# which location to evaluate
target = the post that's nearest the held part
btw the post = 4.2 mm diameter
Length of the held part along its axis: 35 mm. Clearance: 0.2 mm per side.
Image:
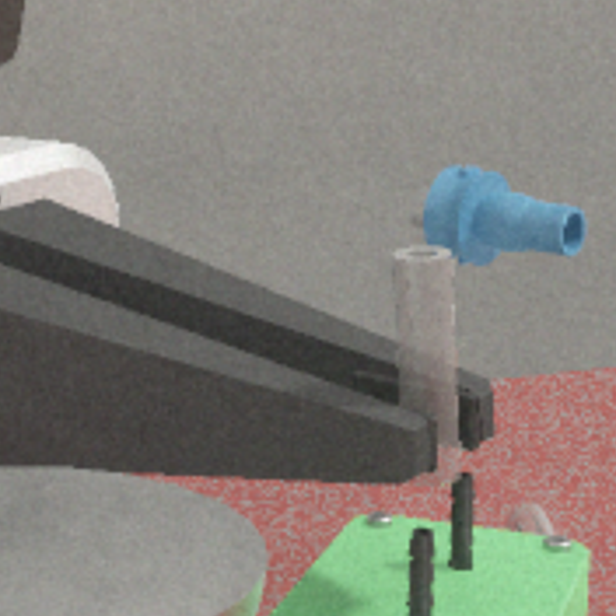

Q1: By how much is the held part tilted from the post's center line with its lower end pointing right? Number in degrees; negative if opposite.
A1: 4
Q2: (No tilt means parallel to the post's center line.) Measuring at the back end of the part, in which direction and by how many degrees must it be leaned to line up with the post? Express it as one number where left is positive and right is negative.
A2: -4°
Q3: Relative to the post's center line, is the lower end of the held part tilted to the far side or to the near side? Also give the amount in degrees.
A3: far side, 3°
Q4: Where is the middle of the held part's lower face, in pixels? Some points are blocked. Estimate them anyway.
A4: [431, 477]
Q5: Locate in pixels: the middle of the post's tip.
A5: [422, 531]
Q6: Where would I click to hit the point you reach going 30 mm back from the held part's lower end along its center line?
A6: [423, 287]
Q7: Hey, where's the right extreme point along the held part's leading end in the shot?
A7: [460, 477]
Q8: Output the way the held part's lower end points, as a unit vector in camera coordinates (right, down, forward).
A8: [0.06, 0.98, 0.18]
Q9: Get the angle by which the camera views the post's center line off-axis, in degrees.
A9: 70°
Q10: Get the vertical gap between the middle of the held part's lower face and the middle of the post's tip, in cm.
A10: 0.68 cm
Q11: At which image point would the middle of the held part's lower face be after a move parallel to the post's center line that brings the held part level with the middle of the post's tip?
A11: [430, 520]
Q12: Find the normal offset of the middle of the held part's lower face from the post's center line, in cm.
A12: 0.51 cm
